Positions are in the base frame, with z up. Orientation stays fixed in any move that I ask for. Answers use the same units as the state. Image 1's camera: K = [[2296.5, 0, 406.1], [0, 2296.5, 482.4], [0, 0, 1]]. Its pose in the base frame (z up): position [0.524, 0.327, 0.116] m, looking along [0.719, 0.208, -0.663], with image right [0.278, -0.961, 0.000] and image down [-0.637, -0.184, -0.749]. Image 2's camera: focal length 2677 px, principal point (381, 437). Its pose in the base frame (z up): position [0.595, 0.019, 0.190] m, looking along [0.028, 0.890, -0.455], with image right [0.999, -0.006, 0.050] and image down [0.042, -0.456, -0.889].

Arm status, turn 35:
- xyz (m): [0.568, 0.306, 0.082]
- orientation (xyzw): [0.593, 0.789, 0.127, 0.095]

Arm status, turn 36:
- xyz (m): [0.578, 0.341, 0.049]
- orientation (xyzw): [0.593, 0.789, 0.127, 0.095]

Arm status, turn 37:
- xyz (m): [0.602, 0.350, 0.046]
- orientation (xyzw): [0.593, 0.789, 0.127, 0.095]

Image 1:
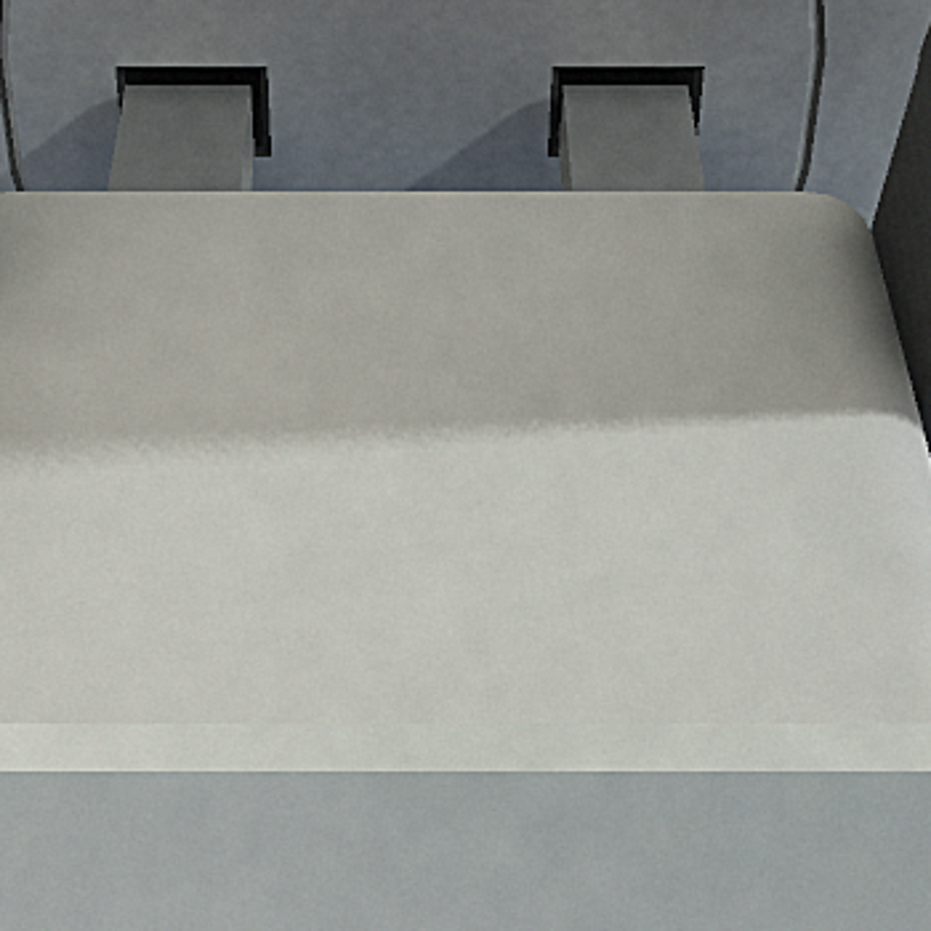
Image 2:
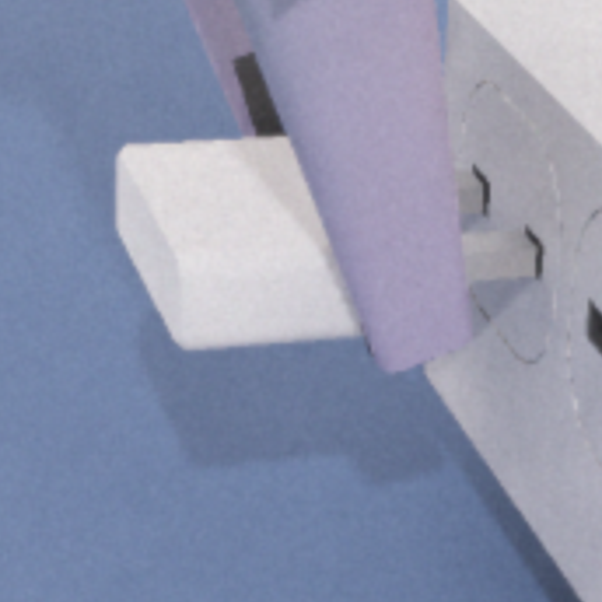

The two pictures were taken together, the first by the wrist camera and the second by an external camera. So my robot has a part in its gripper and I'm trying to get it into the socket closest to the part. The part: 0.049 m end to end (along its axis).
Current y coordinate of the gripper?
0.350 m
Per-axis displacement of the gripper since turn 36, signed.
[0.024, 0.009, -0.003]
